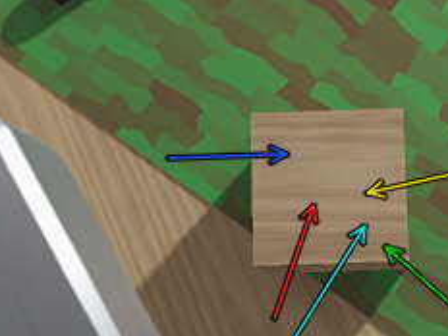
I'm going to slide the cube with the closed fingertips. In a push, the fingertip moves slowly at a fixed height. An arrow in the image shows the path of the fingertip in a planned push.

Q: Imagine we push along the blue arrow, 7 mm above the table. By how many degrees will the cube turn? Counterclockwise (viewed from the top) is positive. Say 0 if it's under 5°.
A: -17
